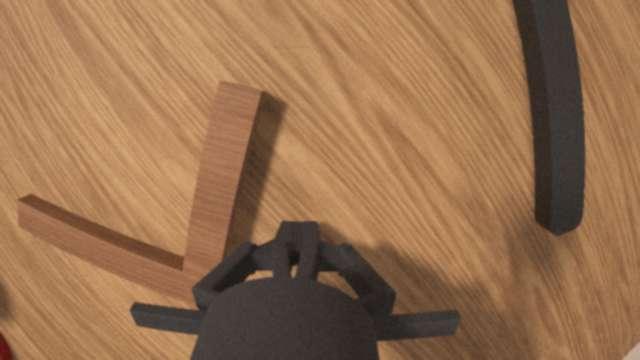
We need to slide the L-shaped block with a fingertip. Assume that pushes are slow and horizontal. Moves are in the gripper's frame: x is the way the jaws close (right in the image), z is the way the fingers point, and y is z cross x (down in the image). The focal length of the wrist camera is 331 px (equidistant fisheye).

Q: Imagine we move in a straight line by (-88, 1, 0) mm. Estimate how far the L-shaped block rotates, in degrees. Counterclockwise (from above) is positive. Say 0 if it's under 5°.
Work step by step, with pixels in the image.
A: The push goes from (299, 228) to (149, 225).
In the image, it goes mostly left.
The center of mass is at (143, 227).
The push's line passes through the center of mass.
Pushing left, through the center of mass, slides it with almost no turn.
Answer: 0

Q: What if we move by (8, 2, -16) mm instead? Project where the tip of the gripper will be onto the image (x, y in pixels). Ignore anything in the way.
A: (313, 248)

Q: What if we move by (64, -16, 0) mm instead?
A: (422, 201)

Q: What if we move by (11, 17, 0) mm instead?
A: (319, 254)
